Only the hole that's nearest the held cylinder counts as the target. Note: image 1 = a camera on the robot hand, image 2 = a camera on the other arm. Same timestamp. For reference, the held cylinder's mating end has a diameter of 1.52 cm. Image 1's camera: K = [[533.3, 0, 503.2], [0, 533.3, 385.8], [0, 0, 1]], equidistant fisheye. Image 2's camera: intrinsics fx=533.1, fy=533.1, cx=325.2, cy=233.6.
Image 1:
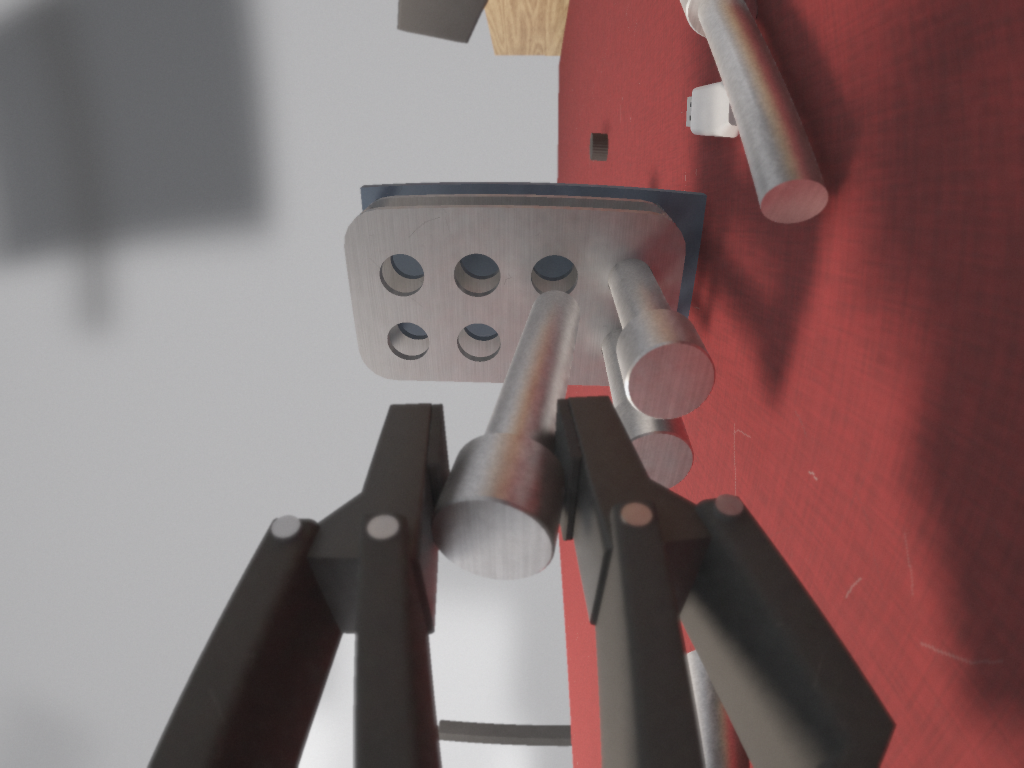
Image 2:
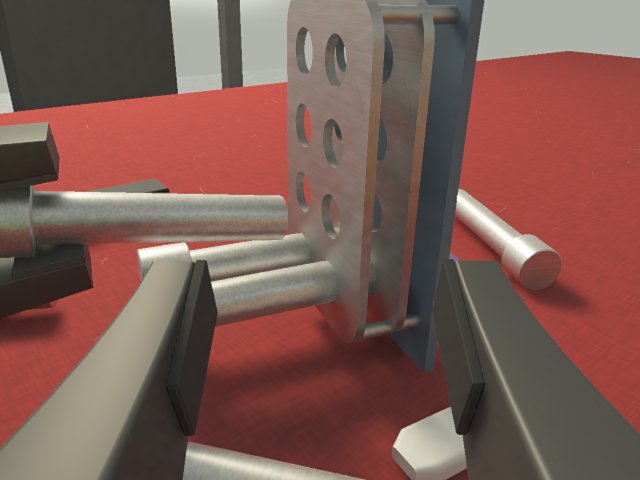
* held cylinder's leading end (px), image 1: [556, 313]
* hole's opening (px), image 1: [554, 277]
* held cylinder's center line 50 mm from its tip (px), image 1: [530, 406]
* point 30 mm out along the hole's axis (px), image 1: [557, 316]
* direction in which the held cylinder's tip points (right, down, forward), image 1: [0.20, -0.54, 0.82]
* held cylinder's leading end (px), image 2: [279, 217]
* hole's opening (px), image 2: [330, 216]
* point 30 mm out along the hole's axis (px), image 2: [246, 229]
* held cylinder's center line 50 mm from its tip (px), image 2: [124, 217]
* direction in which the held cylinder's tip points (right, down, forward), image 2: [0.90, -0.01, 0.44]
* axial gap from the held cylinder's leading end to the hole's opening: 16.6 mm
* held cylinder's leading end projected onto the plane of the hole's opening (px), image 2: [324, 211]
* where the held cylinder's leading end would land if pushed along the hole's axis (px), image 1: [554, 291]

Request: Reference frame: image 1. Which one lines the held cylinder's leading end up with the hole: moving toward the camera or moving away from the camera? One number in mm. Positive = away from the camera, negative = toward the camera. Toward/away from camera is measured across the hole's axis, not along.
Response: -5.2

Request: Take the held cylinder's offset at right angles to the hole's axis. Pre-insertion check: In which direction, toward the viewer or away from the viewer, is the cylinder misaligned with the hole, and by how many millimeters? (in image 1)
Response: Away from the viewer, 5.2 mm

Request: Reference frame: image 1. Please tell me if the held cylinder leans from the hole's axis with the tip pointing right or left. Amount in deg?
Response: right, 9°

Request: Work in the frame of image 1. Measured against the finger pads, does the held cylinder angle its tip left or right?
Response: right

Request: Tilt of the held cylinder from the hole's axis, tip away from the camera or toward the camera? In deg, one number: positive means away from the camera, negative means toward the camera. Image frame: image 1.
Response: 1

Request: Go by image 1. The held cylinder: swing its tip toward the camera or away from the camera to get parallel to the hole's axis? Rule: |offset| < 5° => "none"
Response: none

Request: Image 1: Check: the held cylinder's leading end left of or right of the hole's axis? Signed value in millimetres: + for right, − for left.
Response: -0.5
